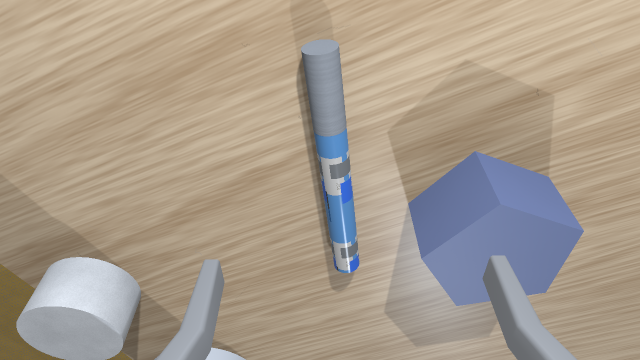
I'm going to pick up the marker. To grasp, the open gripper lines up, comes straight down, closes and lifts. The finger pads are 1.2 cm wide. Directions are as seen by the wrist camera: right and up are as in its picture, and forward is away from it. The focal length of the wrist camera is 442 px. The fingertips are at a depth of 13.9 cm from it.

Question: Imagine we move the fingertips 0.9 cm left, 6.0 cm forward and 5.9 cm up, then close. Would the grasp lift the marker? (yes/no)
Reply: no

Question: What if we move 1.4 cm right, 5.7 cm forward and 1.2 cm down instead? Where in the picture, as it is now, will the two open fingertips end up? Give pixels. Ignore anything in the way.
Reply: (281, 273) and (469, 270)

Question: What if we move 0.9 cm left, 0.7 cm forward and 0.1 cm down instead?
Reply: (199, 271) and (449, 268)

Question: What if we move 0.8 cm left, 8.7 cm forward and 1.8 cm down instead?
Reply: (244, 271) and (406, 269)

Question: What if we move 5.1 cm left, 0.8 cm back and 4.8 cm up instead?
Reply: (45, 115) and (325, 111)

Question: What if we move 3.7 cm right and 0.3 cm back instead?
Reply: (340, 273) and (609, 270)

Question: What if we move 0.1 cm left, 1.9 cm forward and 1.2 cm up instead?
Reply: (231, 226) and (463, 223)

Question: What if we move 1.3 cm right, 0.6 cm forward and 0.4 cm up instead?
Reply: (265, 256) and (518, 252)

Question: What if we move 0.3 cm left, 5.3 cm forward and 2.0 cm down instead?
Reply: (242, 293) and (433, 290)
